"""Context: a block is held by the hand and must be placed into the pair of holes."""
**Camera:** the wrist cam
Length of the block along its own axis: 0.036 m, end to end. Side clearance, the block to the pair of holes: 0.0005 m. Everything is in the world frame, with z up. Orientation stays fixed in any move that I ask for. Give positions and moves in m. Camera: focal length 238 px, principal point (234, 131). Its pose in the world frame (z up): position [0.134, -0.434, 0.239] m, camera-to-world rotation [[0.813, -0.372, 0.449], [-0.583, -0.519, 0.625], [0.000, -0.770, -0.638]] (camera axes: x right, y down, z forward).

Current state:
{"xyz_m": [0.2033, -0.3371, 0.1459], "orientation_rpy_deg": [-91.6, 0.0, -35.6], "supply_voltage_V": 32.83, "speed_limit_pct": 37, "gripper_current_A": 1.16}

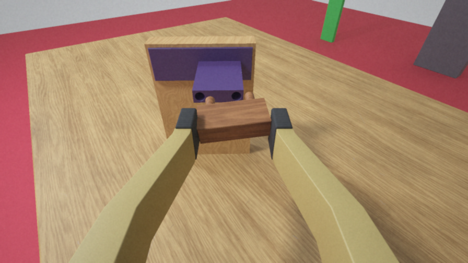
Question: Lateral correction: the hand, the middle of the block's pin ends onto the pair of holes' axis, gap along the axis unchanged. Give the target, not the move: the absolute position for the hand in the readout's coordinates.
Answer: [0.1961, -0.3321, 0.1397]
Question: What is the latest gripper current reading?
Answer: 1.16 A
